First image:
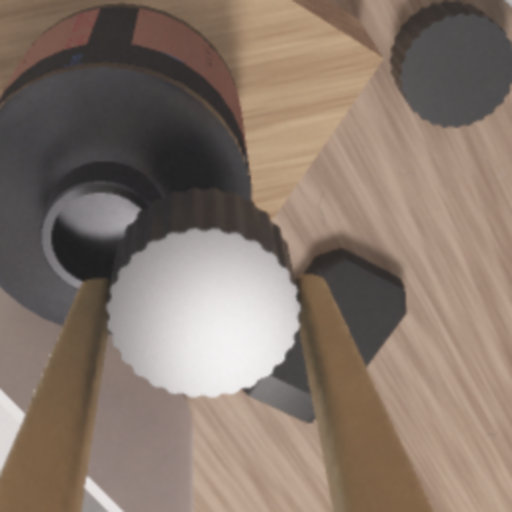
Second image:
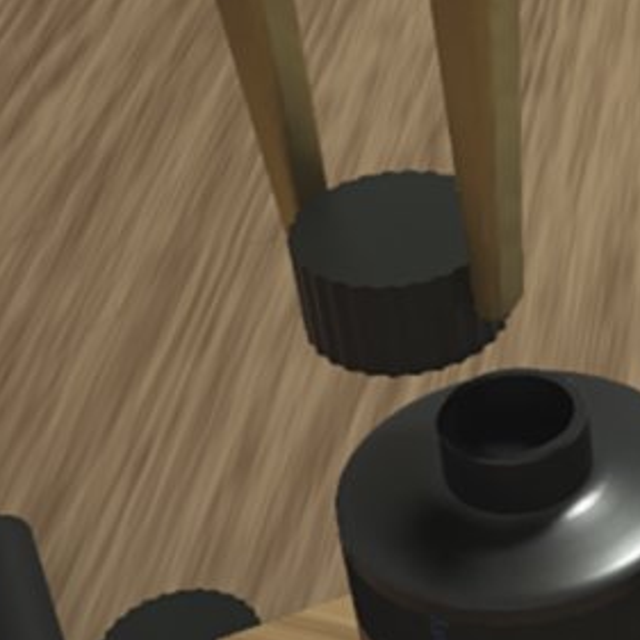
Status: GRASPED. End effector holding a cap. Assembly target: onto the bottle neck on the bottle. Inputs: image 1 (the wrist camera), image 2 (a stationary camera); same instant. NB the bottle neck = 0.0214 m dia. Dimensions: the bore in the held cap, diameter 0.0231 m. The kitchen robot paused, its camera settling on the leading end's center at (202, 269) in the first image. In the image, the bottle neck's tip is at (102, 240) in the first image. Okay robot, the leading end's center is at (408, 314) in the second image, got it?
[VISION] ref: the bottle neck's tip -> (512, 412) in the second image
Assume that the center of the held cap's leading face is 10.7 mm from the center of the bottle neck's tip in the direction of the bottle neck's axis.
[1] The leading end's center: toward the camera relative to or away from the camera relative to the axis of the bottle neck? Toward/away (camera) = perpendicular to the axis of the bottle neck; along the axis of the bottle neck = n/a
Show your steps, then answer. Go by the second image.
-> The second image: leading end at (408, 314), bottle neck at (512, 412)
The first image: leading end at (202, 269), bottle neck at (102, 240)
Let g be the gap along the axis, d the offset away from the second image's camera, and s the offset to the right in the second image
s ≈ -12.1 mm
In the second image it looks 15.6 mm out along the axis: 0.78 g + 0.63 d + 0.02 s = 15.6
In the first image it looks 16.6 mm across the axis (right is positive): 0.83 d - 0.56 s = 16.6
Solving: g = 10.8 mm, d = 11.8 mm
Answer: away
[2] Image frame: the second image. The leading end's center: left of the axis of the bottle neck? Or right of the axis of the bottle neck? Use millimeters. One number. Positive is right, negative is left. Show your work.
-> Leading end at (408, 314), bottle neck at (512, 412)
Gap along the axis ≈ 10.7 mm
Pushed straight on, it lands at (418, 374)
Its miss has a component of 87.1 px left
Scale that way ≈ 7.17 px/mm
Offset = 87.1 / 7.17 = 12.1 mm
Answer: -12.1
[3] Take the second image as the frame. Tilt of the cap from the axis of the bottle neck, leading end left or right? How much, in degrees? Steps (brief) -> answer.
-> Leading end at (408, 314)
10 mm back along its center line: (399, 256)
If it were straight, that would be at (399, 256)
The difference has a component of 0.0 px right
At about 7.45 px/mm, that's 0.0 / 7.45 = 0.0 mm
Its tail end leans asin(0.0 / 10) = 0° that way
Answer: 0 degrees
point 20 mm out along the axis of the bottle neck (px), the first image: (91, 297)
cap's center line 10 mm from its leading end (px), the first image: (203, 300)
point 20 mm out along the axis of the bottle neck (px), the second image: (497, 298)
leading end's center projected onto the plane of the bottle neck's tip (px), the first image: (202, 241)
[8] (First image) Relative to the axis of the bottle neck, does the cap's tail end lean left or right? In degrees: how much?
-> 0 degrees
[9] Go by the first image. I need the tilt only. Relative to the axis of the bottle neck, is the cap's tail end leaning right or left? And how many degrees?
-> 0 degrees
